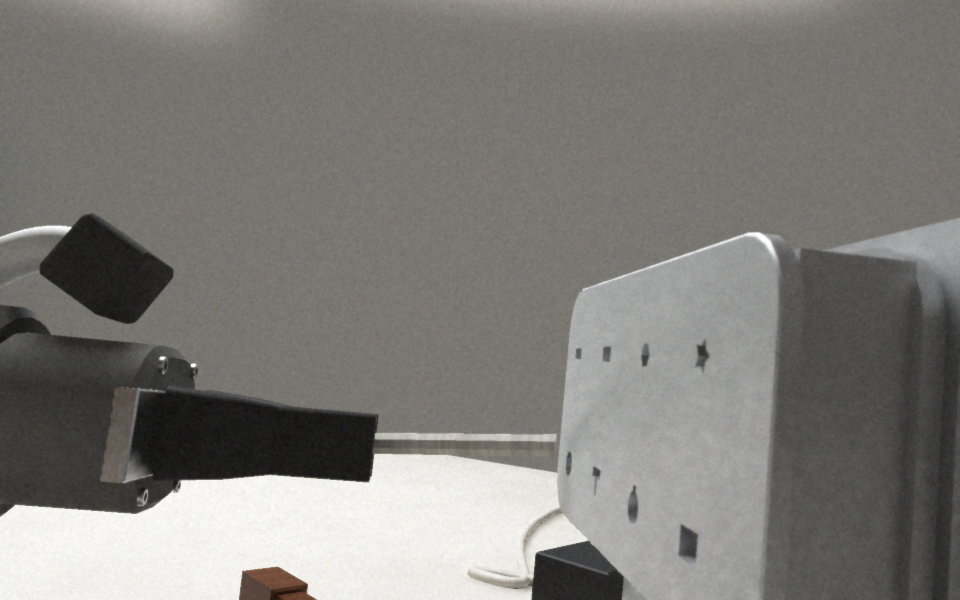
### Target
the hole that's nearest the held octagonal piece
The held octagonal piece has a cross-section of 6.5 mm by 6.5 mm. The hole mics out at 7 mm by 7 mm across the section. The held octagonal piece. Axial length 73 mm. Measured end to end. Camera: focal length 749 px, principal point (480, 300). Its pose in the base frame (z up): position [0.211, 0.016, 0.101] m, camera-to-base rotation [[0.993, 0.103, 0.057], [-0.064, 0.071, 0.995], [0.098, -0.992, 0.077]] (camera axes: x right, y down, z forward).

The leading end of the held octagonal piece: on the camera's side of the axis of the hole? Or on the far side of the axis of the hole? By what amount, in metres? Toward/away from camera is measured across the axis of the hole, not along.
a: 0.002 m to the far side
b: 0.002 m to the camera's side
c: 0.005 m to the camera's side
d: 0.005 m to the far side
d

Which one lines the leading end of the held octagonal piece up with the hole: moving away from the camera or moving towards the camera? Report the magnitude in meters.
0.005 m towards

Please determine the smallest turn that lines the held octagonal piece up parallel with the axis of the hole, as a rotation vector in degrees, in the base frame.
[0, 6, 17]

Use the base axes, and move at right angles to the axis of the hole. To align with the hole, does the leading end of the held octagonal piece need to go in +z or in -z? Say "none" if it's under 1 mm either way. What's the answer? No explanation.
-z

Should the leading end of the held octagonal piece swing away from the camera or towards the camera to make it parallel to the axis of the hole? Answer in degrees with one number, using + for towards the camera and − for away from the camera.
-18

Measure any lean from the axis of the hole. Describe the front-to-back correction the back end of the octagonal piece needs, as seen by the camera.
Leaning toward the camera

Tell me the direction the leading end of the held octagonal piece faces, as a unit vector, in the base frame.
[0.96, -0.26, 0.11]

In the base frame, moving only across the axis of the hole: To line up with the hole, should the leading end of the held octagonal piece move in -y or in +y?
-y
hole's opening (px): (568, 463)
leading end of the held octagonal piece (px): (556, 445)
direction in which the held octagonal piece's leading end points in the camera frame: [0.98, -0.02, -0.20]
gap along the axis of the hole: 0.003 m
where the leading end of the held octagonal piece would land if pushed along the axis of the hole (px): (566, 446)
